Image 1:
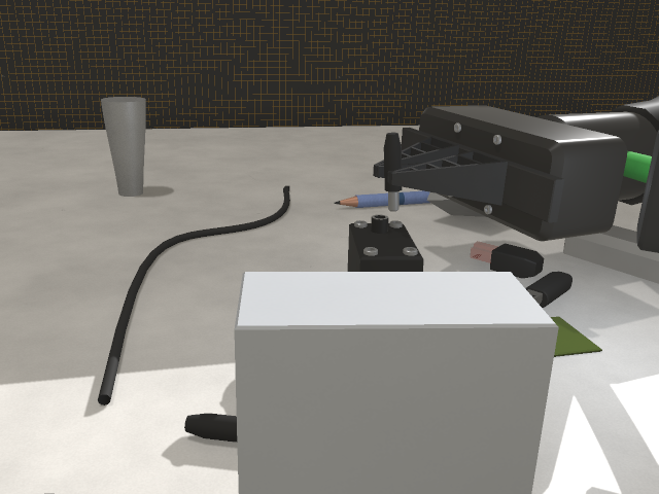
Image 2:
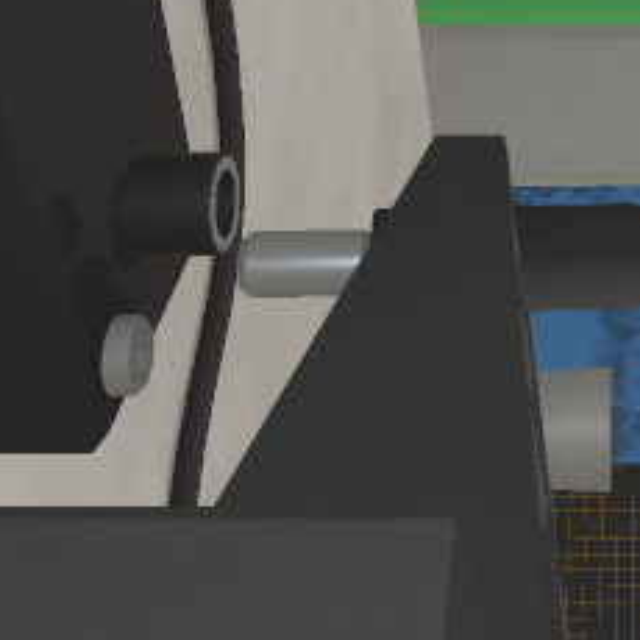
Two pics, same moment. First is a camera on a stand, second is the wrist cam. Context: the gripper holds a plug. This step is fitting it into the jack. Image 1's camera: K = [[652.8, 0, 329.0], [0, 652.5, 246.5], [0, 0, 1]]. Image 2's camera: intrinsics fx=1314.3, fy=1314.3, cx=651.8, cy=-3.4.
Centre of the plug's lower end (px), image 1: (393, 210)
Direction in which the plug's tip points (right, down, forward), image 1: [0.05, 0.95, 0.32]
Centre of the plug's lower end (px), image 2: (241, 264)
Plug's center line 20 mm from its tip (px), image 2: (482, 259)
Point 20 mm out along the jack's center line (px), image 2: (453, 202)
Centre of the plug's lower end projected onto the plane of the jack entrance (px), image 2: (204, 265)
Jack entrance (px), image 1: (380, 217)
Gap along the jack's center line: 3 mm
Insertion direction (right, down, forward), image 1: [-0.03, 0.94, 0.34]
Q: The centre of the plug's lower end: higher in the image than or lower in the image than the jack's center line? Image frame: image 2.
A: Lower
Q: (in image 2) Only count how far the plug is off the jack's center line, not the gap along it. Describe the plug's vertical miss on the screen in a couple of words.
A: Too far down
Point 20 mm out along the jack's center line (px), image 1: (382, 179)
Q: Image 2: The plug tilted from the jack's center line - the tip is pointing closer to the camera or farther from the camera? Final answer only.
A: Closer
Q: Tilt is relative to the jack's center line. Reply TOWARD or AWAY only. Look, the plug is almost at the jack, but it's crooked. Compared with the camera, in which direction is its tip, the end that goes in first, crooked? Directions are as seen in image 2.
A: TOWARD
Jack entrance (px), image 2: (225, 203)
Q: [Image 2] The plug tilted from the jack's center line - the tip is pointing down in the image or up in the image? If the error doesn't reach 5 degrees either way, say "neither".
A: neither
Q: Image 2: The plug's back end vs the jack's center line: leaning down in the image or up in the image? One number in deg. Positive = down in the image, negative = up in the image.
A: -1
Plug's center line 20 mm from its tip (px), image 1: (393, 172)
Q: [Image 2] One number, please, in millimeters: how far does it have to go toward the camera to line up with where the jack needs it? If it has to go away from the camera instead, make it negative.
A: -5 mm
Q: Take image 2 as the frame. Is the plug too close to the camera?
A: Yes.
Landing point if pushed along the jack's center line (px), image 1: (393, 216)
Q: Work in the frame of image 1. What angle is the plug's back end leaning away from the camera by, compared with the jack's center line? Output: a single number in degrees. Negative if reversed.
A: 1
